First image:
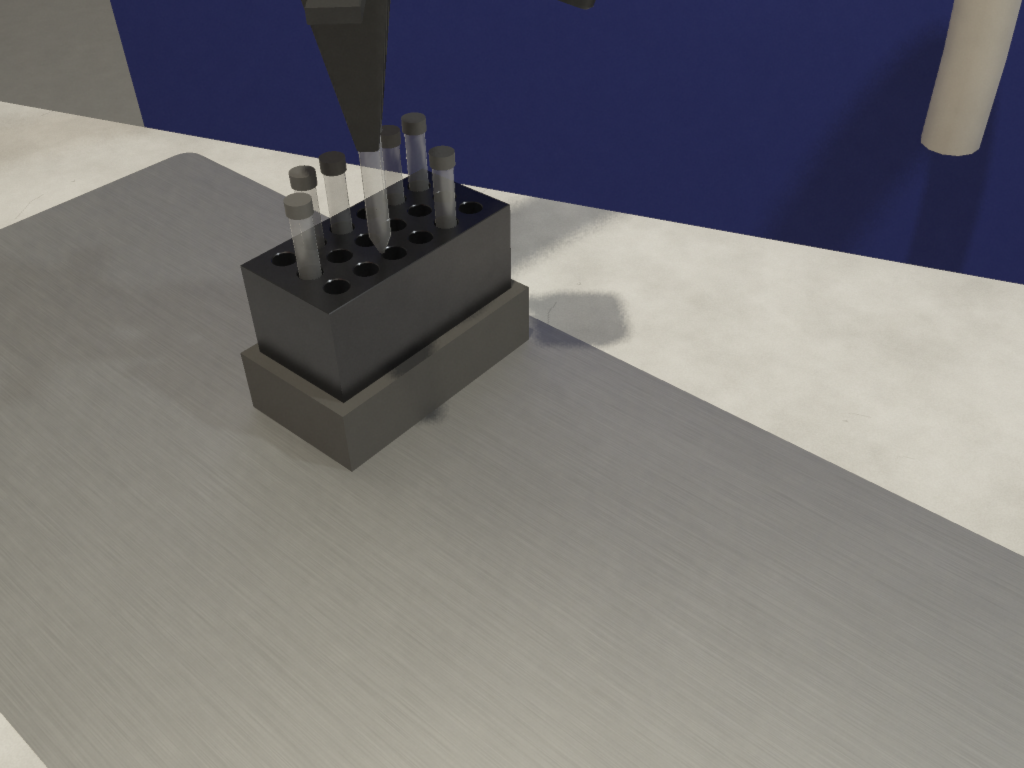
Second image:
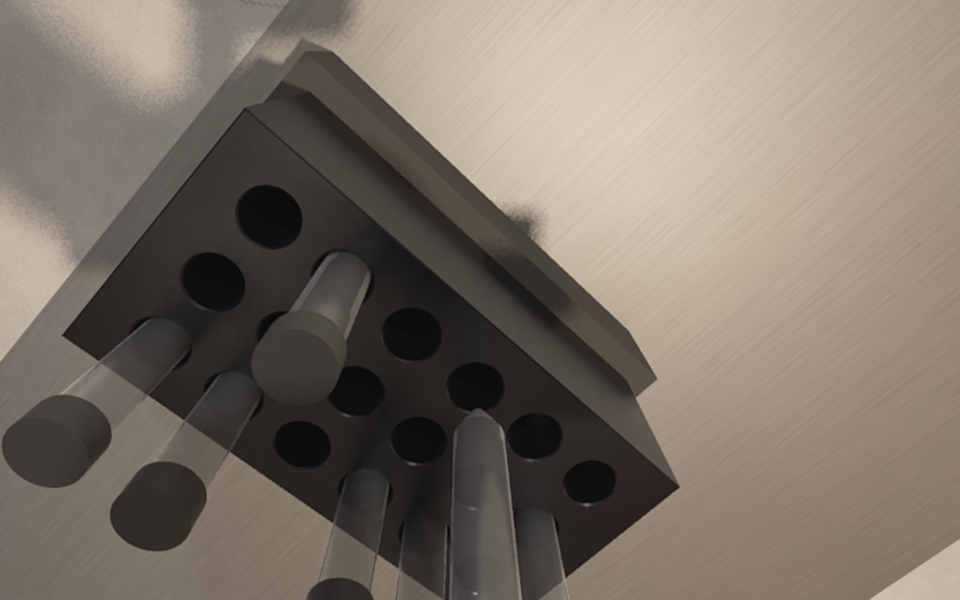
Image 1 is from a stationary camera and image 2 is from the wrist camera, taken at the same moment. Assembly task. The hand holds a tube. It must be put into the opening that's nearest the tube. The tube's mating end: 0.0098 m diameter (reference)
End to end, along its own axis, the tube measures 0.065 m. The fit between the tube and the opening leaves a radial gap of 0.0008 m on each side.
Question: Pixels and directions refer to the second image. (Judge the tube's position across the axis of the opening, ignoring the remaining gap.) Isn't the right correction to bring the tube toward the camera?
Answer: Yes
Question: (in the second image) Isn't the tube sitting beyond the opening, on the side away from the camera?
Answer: Yes
